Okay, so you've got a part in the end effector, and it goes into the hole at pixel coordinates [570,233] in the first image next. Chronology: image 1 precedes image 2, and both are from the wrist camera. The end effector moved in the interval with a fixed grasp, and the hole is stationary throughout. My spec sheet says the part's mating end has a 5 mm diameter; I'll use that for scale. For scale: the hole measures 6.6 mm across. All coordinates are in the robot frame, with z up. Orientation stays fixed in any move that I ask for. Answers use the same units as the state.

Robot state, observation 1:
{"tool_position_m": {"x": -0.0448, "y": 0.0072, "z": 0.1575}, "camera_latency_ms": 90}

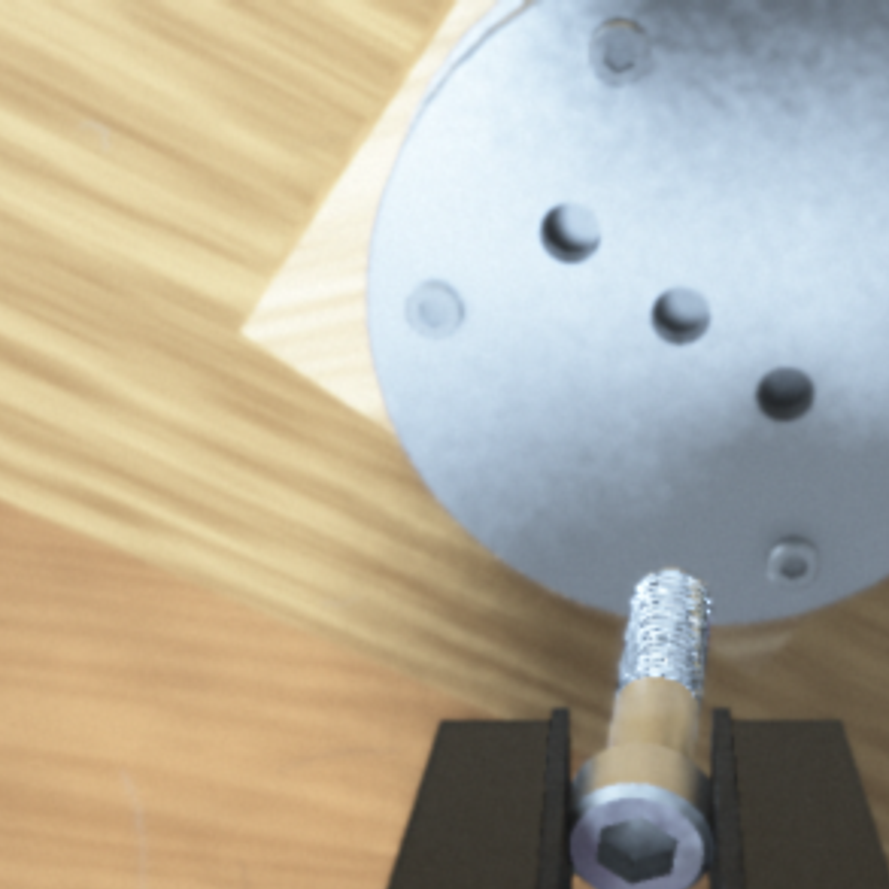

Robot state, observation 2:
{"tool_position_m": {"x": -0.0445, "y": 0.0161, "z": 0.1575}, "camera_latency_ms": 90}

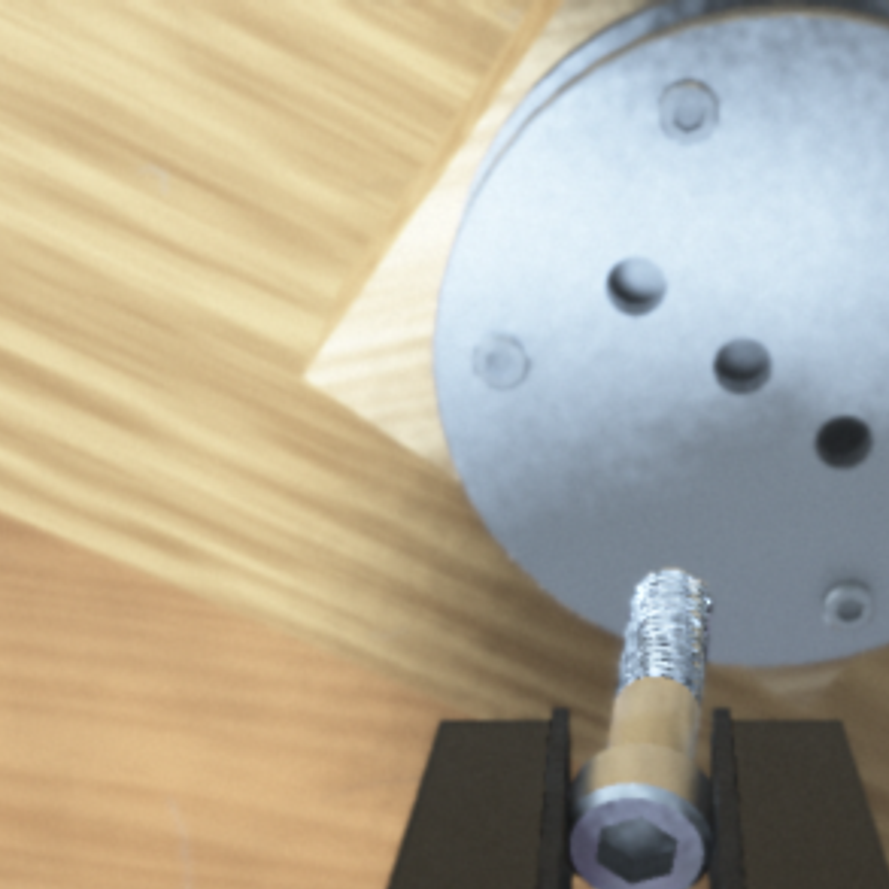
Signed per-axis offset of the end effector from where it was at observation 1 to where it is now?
{"x": 0.0003, "y": 0.0089, "z": 0.0000}
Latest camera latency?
90 ms
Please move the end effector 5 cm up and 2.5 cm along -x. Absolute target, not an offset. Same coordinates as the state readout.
{"x": -0.0695, "y": 0.0161, "z": 0.2075}
